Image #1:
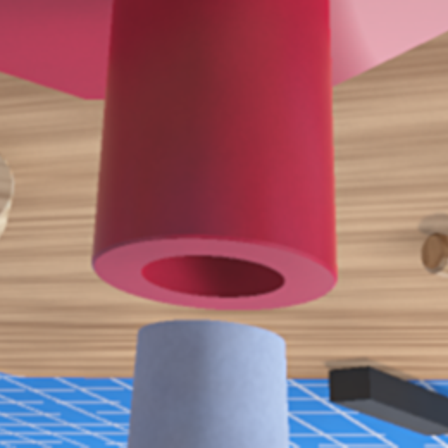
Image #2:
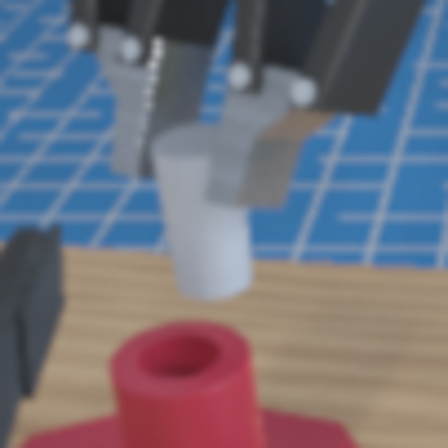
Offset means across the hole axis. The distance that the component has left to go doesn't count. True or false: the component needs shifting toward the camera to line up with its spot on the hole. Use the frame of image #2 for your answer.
True
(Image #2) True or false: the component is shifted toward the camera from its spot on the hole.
False
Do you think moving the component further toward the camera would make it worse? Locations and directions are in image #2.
No
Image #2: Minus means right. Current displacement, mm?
-9.7 mm
